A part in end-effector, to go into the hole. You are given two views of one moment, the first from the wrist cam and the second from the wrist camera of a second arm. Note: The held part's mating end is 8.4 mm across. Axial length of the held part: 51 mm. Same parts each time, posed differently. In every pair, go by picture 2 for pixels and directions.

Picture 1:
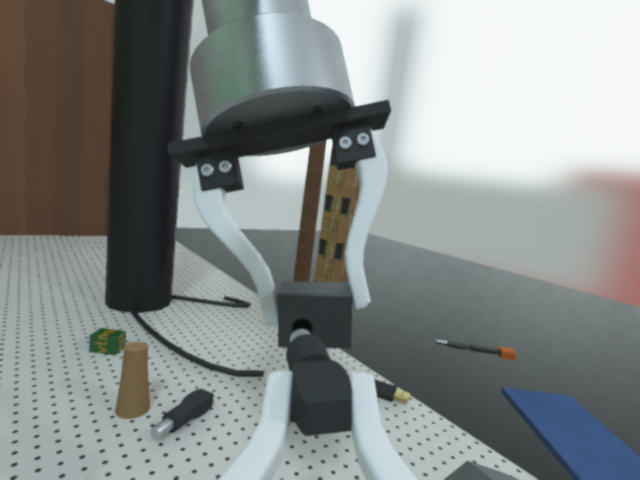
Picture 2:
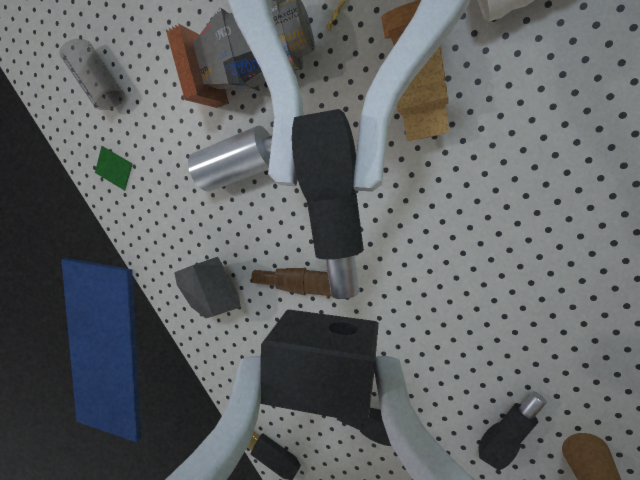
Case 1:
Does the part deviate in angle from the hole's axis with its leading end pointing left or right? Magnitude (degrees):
right, 11 degrees
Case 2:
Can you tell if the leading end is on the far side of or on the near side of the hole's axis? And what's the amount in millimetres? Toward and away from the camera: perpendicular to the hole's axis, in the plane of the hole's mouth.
0 mm
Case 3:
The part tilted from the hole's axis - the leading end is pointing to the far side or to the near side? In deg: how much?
near side, 1 degree
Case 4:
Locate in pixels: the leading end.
(345, 293)

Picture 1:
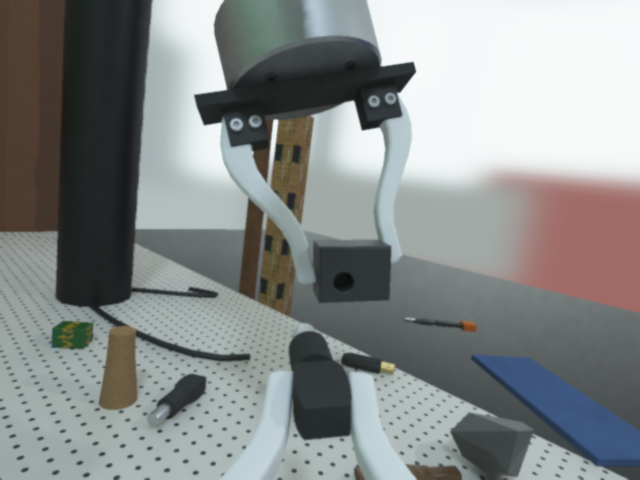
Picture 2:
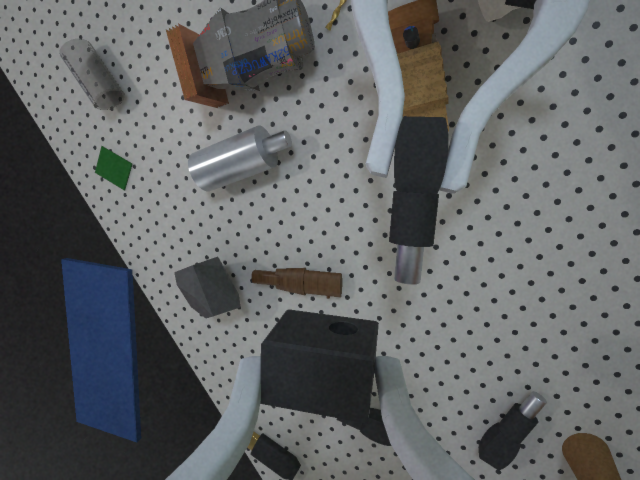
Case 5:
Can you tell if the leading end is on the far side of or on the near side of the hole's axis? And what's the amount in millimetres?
far side, 16 mm
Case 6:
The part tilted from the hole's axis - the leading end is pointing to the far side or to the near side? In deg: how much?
near side, 4 degrees
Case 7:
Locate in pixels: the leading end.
(407, 281)

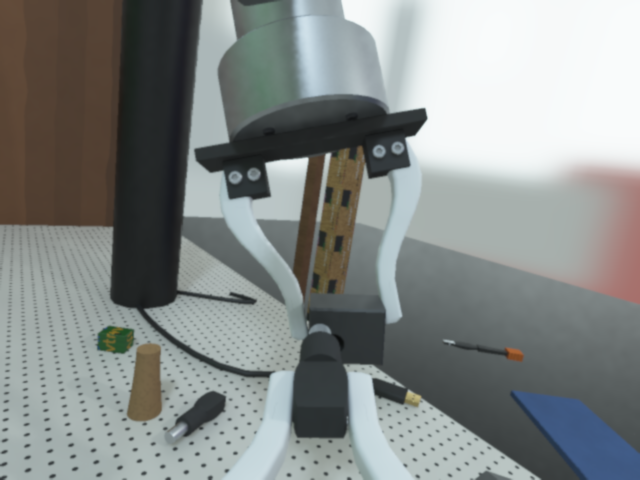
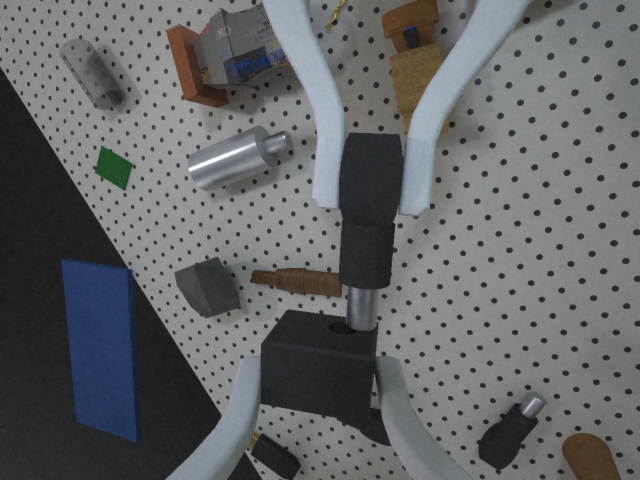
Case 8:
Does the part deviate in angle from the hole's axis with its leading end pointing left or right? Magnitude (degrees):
0 degrees
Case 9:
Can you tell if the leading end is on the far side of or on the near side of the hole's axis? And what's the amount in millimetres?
near side, 7 mm
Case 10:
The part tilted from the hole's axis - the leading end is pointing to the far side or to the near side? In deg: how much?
near side, 2 degrees
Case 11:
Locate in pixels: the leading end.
(360, 324)
